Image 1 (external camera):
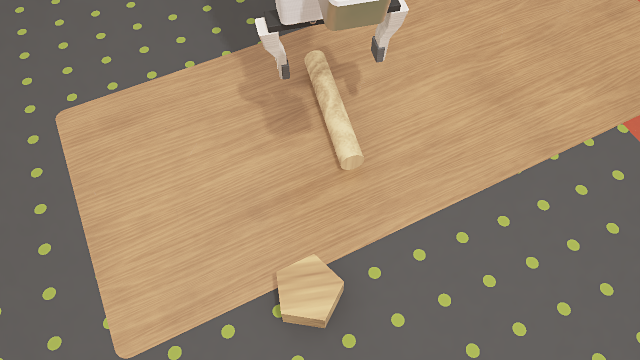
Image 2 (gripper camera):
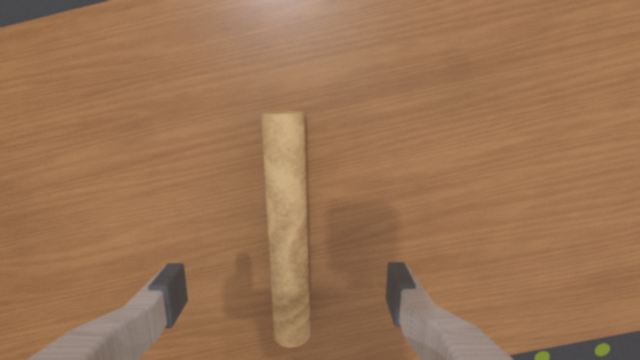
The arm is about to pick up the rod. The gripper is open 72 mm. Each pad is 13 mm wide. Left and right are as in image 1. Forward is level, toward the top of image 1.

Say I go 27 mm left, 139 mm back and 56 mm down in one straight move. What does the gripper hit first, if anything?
Nothing
